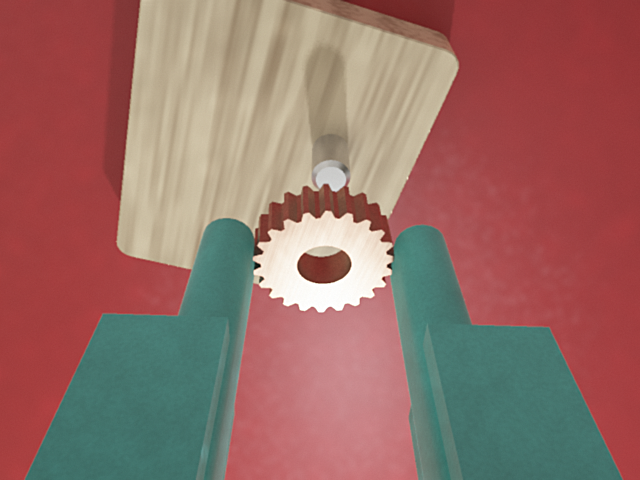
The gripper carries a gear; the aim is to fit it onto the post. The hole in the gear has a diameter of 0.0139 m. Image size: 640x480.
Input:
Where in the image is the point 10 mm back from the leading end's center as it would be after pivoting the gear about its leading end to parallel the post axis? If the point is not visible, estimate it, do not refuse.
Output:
[322, 262]

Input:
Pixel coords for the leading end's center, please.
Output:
[322, 237]

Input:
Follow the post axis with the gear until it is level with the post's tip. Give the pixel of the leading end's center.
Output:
[322, 155]

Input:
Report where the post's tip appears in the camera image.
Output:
[330, 179]

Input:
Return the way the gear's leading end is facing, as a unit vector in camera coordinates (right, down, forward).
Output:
[-0.04, -0.68, 0.73]

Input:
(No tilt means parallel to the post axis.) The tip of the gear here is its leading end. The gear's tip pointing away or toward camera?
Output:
toward

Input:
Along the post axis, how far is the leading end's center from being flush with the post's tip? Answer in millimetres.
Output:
43 mm

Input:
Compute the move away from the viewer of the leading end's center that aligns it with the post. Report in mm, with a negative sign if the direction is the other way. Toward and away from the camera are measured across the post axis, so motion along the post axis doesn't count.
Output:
9

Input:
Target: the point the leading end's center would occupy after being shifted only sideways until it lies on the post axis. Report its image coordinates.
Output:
[332, 264]

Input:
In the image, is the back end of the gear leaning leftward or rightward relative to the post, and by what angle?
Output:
Rightward, 3°
